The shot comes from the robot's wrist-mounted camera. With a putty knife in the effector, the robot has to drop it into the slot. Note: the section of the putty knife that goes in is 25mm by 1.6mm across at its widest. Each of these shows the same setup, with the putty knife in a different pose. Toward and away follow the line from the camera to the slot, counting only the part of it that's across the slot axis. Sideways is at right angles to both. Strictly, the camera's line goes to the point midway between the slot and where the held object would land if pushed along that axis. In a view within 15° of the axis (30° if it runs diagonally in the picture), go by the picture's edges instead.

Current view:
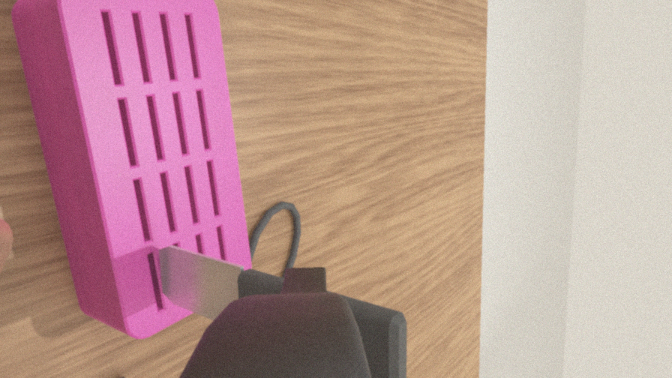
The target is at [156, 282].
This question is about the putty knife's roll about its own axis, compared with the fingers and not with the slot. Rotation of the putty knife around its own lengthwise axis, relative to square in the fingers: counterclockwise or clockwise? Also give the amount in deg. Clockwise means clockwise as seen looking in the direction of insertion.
0°
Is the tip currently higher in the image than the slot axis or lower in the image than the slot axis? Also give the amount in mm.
5 mm higher
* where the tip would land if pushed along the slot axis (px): [161, 271]
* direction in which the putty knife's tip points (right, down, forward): [-0.79, -0.10, 0.61]

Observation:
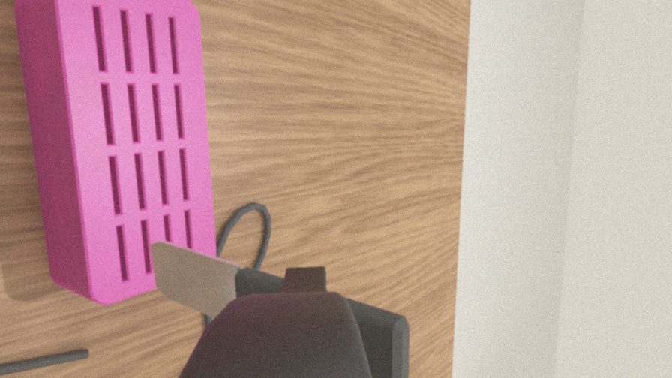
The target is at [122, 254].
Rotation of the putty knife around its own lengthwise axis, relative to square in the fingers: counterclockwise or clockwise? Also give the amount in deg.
4° counterclockwise
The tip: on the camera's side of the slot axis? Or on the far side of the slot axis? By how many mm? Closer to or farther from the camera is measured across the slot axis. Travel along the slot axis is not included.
3 mm to the camera's side
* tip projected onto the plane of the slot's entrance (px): [115, 253]
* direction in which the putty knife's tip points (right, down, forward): [-0.81, -0.13, 0.57]

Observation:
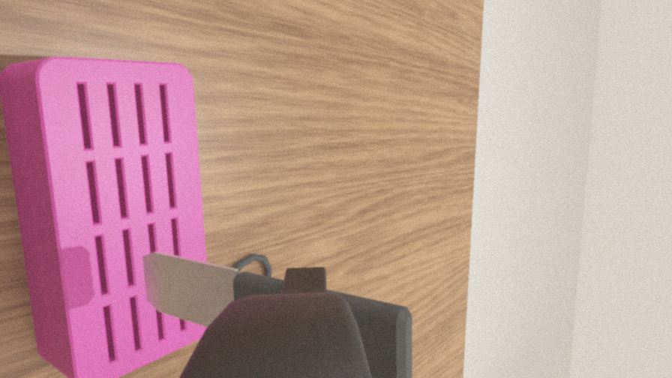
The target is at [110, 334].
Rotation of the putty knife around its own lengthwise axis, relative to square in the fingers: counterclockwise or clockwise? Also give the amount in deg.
0°
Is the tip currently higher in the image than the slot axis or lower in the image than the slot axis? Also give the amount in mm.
26 mm higher
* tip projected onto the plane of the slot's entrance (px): [117, 267]
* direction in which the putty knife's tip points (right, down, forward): [-0.84, -0.07, 0.53]

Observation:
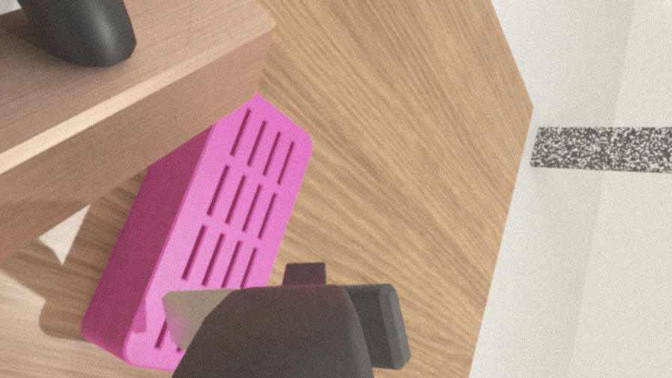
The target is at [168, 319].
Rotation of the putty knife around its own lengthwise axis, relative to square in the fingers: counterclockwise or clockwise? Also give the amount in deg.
0°
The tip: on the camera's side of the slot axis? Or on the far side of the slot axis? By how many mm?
8 mm to the camera's side
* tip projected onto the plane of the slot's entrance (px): [154, 314]
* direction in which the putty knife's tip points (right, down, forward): [-0.77, 0.15, 0.62]

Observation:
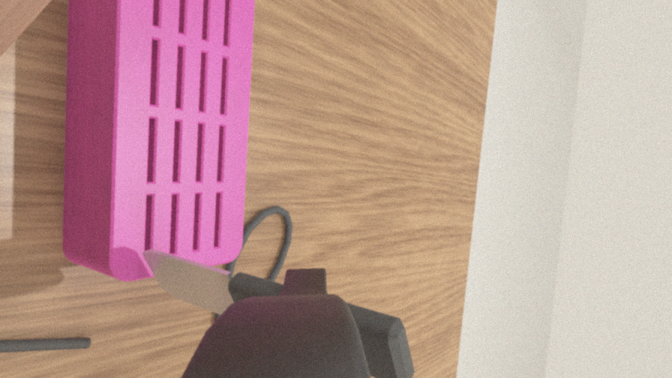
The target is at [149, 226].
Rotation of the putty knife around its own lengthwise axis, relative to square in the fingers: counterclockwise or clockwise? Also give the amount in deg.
23° counterclockwise
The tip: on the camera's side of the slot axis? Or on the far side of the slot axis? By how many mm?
7 mm to the far side
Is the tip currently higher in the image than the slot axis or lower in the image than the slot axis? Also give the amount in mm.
16 mm lower
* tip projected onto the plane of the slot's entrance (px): [148, 268]
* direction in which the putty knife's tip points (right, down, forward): [-0.82, -0.11, 0.56]

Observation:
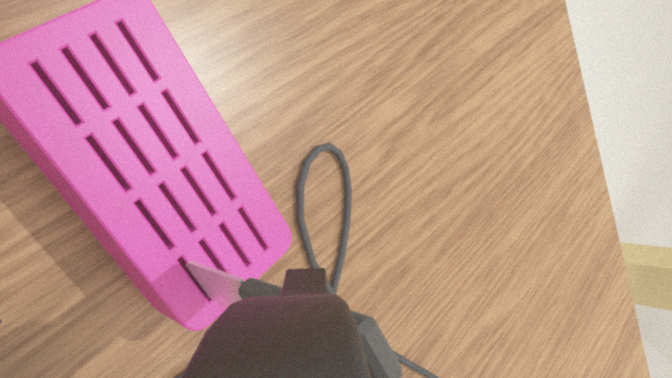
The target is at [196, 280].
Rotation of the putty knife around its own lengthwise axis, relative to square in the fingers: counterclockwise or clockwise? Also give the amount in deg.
28° counterclockwise
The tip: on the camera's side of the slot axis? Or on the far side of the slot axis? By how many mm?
0 mm
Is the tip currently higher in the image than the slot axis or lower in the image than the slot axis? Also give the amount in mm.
0 mm
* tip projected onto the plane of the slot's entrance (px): [196, 279]
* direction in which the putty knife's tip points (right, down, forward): [-0.64, -0.03, 0.77]
